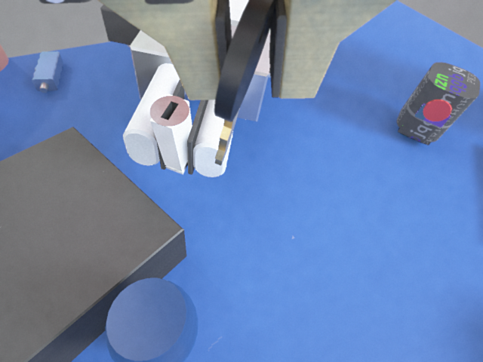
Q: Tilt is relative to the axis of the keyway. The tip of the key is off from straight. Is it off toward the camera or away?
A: away
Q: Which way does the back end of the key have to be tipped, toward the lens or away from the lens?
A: Away from the lens
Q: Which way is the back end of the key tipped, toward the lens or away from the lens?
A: Toward the lens
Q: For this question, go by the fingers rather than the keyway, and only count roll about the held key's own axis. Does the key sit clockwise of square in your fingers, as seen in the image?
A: Yes
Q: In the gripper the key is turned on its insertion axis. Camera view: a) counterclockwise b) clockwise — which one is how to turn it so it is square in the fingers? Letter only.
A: a
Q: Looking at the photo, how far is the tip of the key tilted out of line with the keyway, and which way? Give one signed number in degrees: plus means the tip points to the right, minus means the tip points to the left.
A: -6.5°
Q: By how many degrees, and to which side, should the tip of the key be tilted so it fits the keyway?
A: 6.5° to the right
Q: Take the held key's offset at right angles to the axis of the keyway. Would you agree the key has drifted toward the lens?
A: Yes
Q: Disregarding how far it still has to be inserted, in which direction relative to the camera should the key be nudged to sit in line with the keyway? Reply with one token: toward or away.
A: away
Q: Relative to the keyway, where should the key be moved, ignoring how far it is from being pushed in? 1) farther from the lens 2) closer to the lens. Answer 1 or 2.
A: 1
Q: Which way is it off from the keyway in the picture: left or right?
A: Right
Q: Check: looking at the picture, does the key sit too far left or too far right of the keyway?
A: Too far right
